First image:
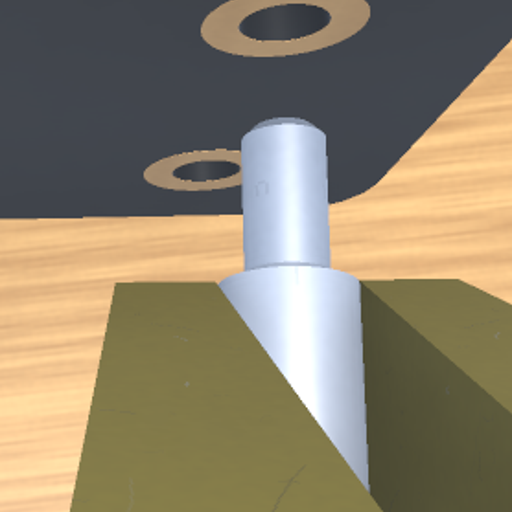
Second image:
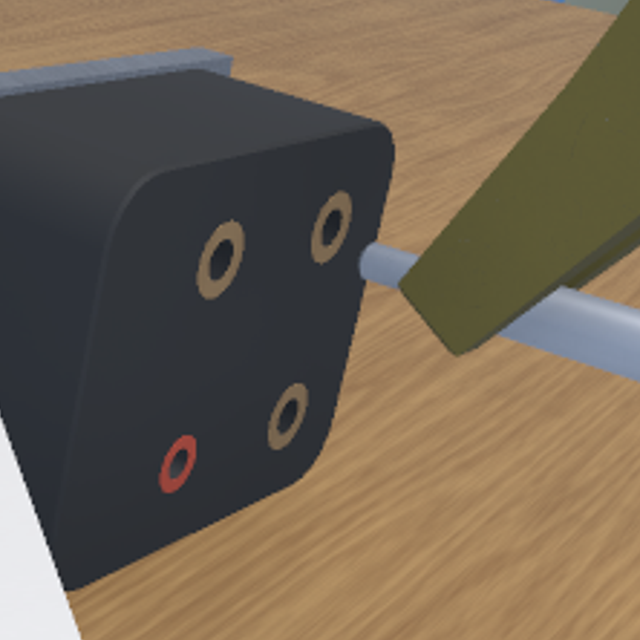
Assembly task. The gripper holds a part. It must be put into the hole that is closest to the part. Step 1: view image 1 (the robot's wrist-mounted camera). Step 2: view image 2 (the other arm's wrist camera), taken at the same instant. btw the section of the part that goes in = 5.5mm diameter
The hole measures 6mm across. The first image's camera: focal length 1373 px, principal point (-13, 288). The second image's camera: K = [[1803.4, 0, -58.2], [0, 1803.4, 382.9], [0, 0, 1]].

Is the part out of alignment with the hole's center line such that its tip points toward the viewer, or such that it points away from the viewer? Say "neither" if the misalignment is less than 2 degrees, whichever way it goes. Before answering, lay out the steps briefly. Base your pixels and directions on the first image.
Tip at (282, 128)
10 mm back along its center line: (287, 271)
If it were straight, that would be at (294, 273)
The difference has a component of 2.1 px toward the viewer
At about 3.64 px/mm, that's 2.1 / 3.64 = 0.6 mm
Its tail end leans asin(0.6 / 10) = 3° that way, so its tip points away from the viewer
So: Away
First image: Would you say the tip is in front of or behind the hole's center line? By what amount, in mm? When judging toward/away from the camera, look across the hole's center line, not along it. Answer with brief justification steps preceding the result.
The first image: tip at (282, 128), hole at (284, 22)
The second image: tip at (365, 259), hole at (331, 227)
Let g be the gap along the axis, d the offset away from the first image's camera, and s the offset to the right in the first image
s ≈ -0.7 mm
In the first image it looks 6.9 mm out along the axis: 0.92 g + 0.4 d = 6.9
In the second image it looks 2.7 mm across the axis (down is positive): 0.86 d - 0.52 s = 2.7
Solving: g = 6.3 mm, d = 2.7 mm
So: 2.7 mm behind
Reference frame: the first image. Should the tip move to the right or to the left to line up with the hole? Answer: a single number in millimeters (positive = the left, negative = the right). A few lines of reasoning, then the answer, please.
Tip at (282, 128), hole at (284, 22)
Gap along the axis ≈ 6.4 mm
Pushed straight in, it lands at (275, 40)
Its miss has a component of 10.2 px to the left
Scale that way ≈ 15.38 px/mm
Offset = 10.2 / 15.38 = 0.7 mm
So: -0.7
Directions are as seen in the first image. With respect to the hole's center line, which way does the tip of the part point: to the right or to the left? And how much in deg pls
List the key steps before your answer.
Tip at (282, 128)
10 mm back along its center line: (287, 271)
If it were straight, that would be at (294, 273)
The difference has a component of 7.2 px to the left
At about 15.81 px/mm, that's 7.2 / 15.81 = 0.5 mm
Its tail end leans asin(0.5 / 10) = 3° that way, so its tip points to the right
So: 3 degrees right
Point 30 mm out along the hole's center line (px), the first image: (322, 479)
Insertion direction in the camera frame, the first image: [-0.03, -0.97, 0.24]
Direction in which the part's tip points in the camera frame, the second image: [-0.72, -0.32, 0.62]
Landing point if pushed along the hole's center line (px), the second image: (327, 245)
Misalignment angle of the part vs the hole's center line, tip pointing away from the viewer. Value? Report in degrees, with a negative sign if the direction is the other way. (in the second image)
+4
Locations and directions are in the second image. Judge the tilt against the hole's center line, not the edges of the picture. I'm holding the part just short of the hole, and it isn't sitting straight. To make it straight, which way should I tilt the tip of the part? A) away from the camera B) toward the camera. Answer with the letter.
B
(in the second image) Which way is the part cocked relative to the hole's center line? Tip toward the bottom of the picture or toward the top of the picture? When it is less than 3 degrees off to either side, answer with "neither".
neither
